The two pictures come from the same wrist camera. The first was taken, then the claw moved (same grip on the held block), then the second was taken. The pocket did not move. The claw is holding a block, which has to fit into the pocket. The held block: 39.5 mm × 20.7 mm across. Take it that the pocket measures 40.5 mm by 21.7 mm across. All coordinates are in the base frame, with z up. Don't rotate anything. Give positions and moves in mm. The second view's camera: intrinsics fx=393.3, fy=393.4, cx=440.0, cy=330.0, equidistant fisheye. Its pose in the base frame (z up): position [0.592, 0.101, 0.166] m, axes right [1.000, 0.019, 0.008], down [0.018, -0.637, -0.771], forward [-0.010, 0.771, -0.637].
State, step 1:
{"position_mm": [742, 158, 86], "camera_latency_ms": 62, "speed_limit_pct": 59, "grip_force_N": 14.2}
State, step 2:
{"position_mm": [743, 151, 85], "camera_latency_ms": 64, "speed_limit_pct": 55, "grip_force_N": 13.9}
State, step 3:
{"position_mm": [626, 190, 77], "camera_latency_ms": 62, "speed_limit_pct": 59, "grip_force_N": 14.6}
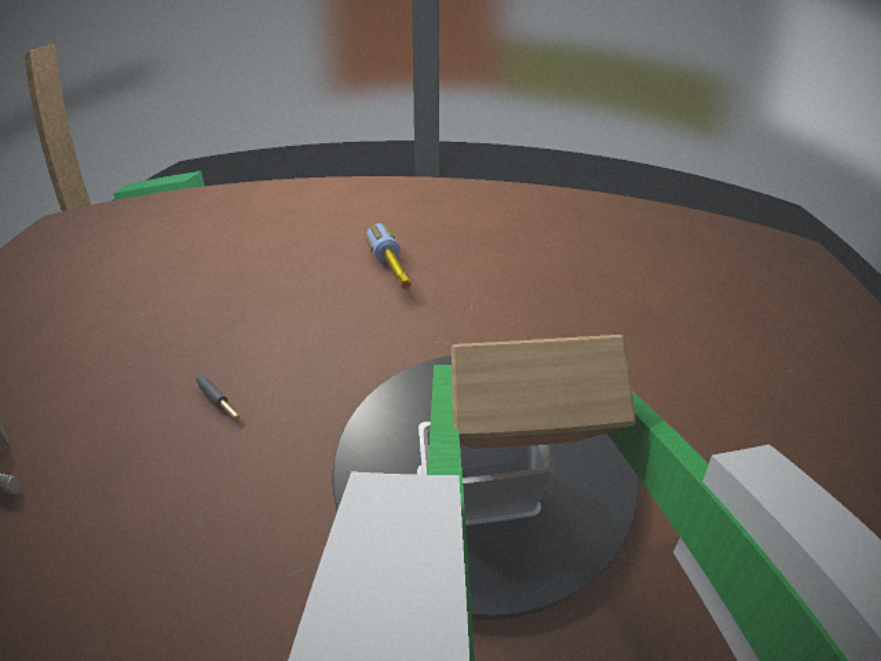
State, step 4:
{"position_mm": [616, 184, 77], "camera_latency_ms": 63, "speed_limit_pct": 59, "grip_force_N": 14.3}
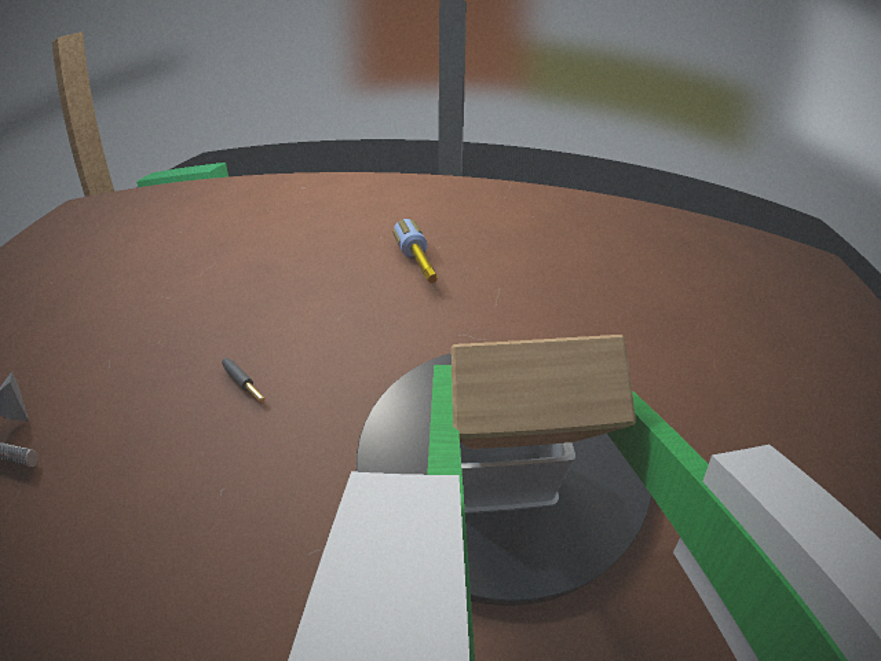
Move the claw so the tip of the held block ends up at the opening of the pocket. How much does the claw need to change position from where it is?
[-3, -1, -9]
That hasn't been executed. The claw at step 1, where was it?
[742, 158, 86]
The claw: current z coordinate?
77
